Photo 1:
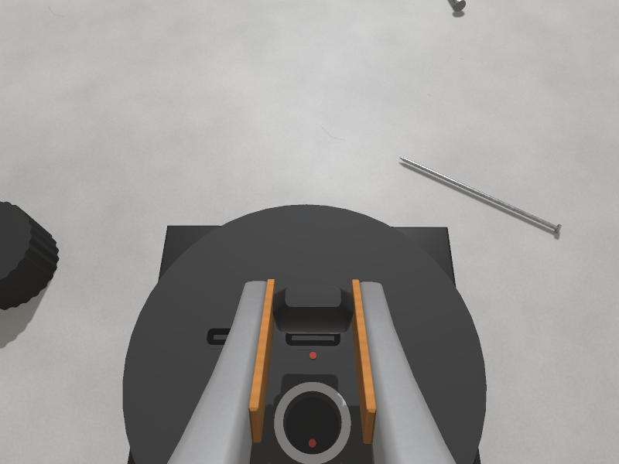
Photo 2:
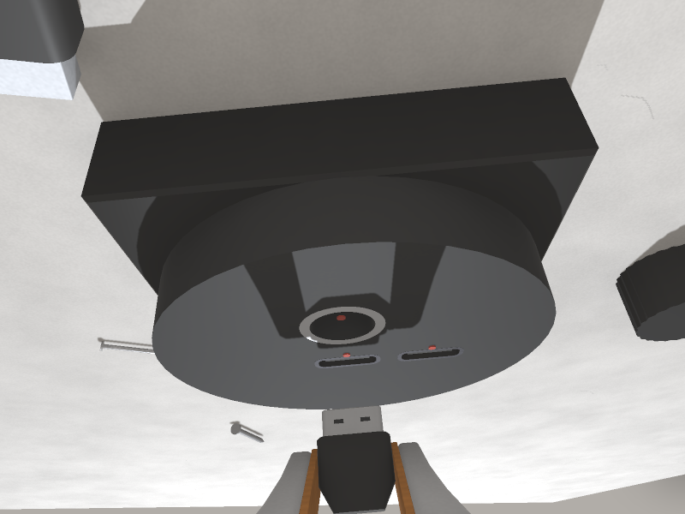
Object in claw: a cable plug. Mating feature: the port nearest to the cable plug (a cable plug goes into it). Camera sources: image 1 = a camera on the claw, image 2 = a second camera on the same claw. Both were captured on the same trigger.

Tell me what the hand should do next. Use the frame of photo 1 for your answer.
It's lined up and straight, so guide it straight in.
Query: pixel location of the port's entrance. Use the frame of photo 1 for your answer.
(313, 337)
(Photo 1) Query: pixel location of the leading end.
(313, 325)
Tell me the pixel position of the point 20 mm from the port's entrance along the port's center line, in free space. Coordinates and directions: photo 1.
(313, 318)
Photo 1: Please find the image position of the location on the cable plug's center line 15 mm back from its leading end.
(313, 309)
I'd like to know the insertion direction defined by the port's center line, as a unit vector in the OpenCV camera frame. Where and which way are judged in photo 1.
[0.01, 0.45, 0.89]
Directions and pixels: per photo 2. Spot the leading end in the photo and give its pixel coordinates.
(351, 409)
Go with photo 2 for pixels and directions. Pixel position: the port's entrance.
(347, 361)
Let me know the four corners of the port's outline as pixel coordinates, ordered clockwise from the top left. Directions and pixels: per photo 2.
(317, 360), (376, 355), (376, 362), (319, 367)
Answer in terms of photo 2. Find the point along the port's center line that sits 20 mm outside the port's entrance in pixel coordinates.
(353, 435)
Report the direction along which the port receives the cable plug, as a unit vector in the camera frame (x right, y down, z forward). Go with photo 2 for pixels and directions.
[-0.07, -0.84, 0.54]
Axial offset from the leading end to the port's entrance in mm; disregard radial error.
13.5 mm
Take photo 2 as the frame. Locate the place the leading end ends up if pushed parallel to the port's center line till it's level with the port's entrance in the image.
(347, 361)
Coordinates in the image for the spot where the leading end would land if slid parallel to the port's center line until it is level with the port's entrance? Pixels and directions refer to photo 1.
(313, 337)
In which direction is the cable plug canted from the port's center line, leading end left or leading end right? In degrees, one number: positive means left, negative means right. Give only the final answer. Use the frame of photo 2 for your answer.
0
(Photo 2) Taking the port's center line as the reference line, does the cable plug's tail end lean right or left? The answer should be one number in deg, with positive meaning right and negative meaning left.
0
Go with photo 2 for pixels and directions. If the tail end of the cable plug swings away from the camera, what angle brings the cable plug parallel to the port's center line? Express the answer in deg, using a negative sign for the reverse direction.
0
